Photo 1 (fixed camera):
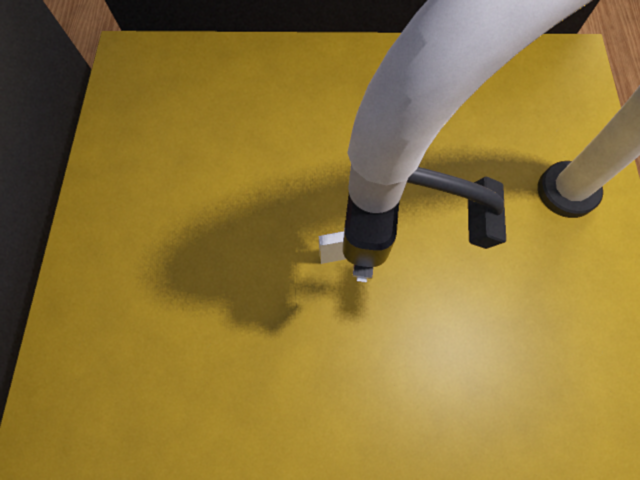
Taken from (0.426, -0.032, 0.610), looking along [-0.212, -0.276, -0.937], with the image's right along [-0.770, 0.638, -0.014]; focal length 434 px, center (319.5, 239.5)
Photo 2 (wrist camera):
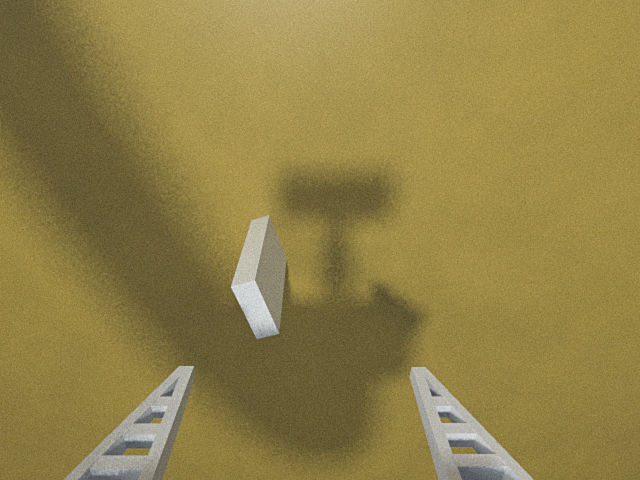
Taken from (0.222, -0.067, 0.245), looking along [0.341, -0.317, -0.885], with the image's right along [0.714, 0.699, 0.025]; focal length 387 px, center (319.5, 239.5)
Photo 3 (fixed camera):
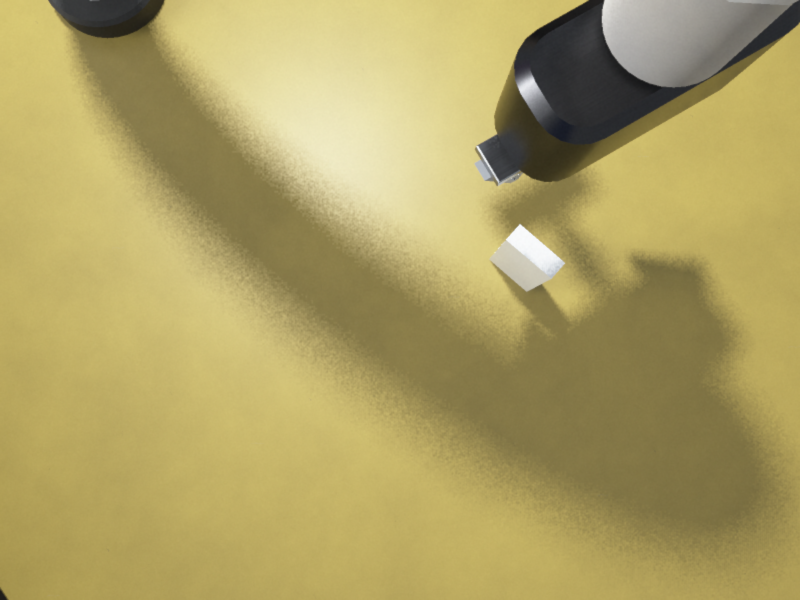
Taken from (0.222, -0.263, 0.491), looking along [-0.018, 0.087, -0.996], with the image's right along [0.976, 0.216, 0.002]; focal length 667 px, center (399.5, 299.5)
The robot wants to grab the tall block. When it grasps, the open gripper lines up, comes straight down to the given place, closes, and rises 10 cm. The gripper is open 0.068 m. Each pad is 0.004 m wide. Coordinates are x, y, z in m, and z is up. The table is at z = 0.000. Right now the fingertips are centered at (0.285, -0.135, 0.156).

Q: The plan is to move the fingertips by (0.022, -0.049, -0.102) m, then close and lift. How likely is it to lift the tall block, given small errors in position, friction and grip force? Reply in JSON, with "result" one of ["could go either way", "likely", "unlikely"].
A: {"result": "likely"}

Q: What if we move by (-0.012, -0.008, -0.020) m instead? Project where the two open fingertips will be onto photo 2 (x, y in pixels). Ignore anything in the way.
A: (166, 323) and (358, 325)

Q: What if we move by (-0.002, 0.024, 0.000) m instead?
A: (239, 323) and (469, 325)

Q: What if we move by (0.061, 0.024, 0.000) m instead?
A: (382, 421) and (574, 420)

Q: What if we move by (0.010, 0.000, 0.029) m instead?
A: (198, 476) and (460, 474)

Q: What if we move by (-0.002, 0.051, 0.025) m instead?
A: (301, 328) and (612, 330)

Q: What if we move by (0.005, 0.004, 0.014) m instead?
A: (204, 410) and (442, 410)

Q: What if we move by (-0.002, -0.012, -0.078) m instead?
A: (217, 262) and (352, 264)
